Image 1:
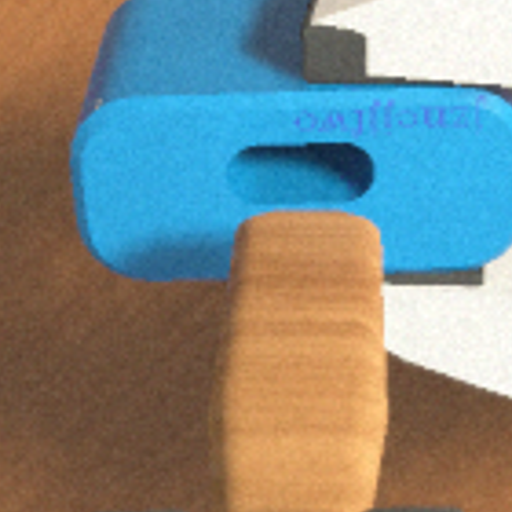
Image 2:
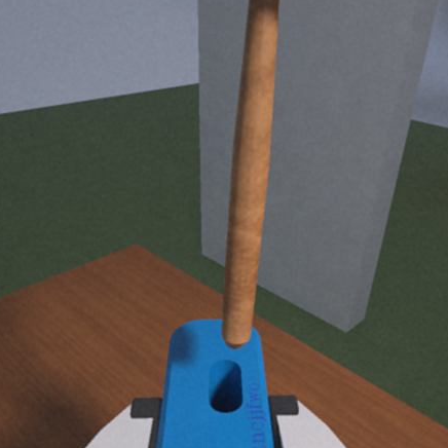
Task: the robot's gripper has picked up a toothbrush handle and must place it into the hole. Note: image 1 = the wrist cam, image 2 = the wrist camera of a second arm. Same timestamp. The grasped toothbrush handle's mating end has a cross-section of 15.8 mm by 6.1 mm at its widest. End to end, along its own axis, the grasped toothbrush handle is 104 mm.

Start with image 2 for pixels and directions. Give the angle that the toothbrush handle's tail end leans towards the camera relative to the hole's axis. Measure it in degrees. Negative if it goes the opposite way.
-1

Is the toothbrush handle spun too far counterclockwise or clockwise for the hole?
Clockwise

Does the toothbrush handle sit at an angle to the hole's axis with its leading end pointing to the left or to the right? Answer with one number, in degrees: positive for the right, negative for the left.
-3

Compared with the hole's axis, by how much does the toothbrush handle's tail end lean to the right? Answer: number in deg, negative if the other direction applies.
3

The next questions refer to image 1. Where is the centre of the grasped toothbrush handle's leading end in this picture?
(308, 224)

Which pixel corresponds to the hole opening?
(300, 174)

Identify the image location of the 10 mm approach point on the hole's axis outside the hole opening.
(300, 214)

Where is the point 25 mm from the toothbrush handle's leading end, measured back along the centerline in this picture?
(302, 338)

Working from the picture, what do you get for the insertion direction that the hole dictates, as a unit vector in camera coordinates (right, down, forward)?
[-0.03, -0.48, 0.88]

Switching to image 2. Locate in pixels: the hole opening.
(225, 384)

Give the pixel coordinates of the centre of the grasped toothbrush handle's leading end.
(234, 335)

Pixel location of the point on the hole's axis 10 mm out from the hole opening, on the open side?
(225, 353)

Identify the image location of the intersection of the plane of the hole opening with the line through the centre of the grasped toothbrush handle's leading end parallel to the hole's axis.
(233, 387)

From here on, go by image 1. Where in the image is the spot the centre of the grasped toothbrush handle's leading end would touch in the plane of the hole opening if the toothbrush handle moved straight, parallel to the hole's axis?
(308, 158)

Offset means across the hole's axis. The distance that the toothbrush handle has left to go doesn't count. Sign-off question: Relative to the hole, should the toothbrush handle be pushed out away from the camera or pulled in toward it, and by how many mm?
Out away from the camera, 2 mm

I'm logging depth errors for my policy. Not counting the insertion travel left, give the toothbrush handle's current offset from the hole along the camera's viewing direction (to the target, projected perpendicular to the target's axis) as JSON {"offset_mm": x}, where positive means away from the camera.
{"offset_mm": -2}
